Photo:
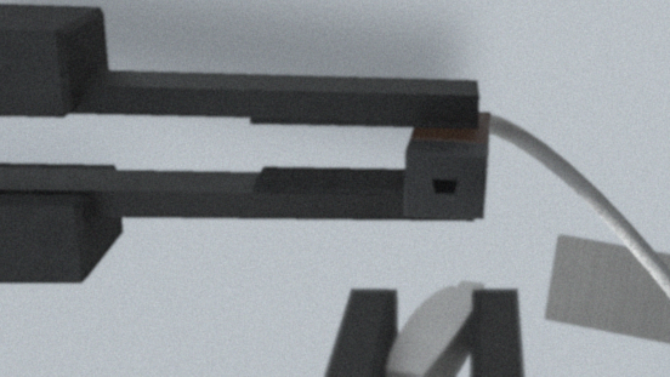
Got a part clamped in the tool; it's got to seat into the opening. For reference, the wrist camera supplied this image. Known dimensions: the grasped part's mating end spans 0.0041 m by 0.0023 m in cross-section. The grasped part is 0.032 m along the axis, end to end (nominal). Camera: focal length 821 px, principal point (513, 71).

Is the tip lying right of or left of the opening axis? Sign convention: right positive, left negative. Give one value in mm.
7.3
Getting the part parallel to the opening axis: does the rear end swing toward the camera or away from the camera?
away
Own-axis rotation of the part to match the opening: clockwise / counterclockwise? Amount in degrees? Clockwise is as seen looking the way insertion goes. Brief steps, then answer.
Across its tip, its midline runs from (464, 286) to (483, 288)
Matched to the opening, that would run from (464, 285) to (483, 288)
So it's rolled about 2° counterclockwise
Answer: clockwise, 2 degrees
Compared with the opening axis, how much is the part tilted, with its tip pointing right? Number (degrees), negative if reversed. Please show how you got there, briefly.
Tip at (474, 287)
20 mm back along its center line: (434, 344)
If it were straight, that would be at (467, 362)
The difference has a component of 35.0 px left
At about 7.06 px/mm, that's 35.0 / 7.06 = 5.0 mm
Its rear end leans asin(5.0 / 20) = 14° that way, so its tip points right
Answer: 14
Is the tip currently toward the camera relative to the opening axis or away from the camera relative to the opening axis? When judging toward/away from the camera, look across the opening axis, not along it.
away
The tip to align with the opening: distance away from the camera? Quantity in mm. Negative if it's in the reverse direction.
-12.1
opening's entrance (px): (444, 186)
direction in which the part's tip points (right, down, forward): [0.24, -0.15, 0.96]
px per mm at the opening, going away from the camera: 5.3
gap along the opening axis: 11.2 mm
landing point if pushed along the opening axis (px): (477, 253)
